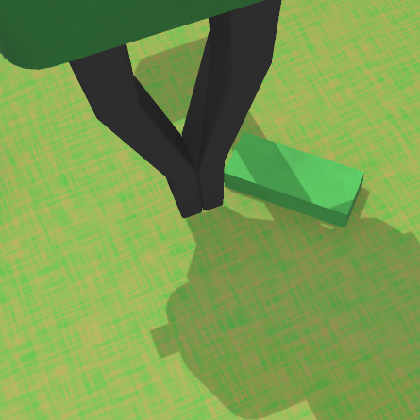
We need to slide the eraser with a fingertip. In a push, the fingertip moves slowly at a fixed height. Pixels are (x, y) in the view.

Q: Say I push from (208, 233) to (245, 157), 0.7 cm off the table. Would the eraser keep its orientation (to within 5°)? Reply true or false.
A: false
